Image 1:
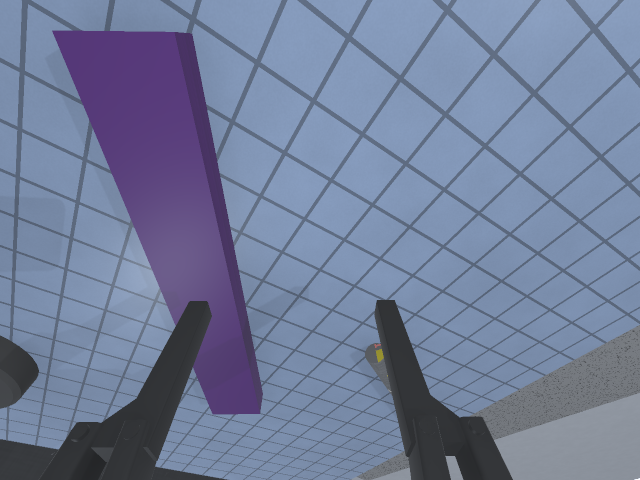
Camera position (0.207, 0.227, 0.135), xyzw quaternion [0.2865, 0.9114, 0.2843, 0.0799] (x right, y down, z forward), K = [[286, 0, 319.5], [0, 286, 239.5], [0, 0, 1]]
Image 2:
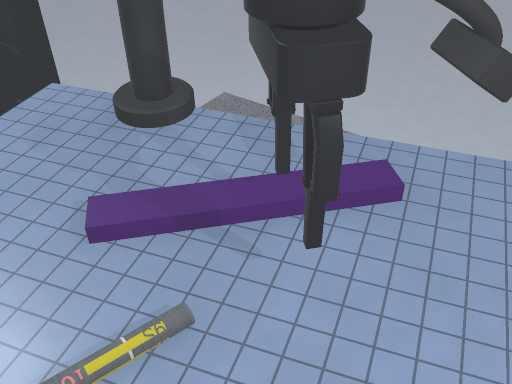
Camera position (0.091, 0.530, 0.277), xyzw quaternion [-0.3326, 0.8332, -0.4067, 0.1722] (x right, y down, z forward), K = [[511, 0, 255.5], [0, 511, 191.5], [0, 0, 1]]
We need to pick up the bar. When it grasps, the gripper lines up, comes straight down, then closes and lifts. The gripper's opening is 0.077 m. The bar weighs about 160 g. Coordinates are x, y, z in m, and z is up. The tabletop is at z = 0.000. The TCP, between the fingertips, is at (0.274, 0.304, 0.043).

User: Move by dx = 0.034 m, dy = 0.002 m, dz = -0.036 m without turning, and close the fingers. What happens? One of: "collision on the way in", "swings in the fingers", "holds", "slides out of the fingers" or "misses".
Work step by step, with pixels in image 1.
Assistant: Open fingertips: (190, 288) and (317, 287)
Their height above the table: 0.007 m
Way in: a finger hits the bar at (185, 306).
Answer: collision on the way in
